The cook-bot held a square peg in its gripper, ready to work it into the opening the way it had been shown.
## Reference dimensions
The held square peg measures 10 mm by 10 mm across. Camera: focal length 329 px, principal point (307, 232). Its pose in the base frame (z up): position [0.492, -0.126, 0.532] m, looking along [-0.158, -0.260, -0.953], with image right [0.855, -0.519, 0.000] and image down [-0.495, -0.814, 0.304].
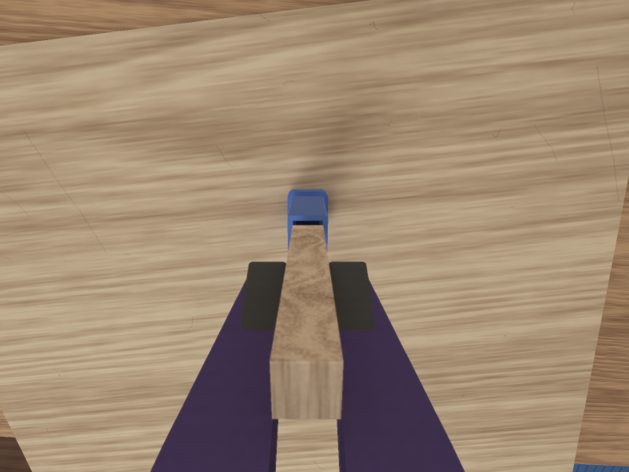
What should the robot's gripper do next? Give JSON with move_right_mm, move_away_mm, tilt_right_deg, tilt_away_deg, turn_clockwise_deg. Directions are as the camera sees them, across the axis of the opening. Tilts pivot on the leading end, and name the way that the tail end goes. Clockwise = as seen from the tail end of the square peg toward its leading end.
{"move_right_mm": -0.1, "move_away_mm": 0.1, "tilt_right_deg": 0, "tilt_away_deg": 0, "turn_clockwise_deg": 0}
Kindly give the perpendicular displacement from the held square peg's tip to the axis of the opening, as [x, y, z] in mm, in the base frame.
[-0.1, -0.1, 0.0]
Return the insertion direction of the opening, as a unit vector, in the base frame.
[0.00, 0.00, -1.00]
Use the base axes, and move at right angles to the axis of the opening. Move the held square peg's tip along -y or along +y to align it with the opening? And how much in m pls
-y, 0.0001 m
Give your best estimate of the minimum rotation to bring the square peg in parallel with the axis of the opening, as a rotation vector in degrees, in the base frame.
[0, 0, 0]
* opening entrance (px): (307, 235)
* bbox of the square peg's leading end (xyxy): [292, 225, 323, 253]
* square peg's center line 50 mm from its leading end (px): (307, 324)
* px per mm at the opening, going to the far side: 2.7
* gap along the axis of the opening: 0.0053 m
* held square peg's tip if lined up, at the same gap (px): (307, 240)
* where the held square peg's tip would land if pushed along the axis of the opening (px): (307, 234)
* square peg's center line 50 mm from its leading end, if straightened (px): (308, 325)
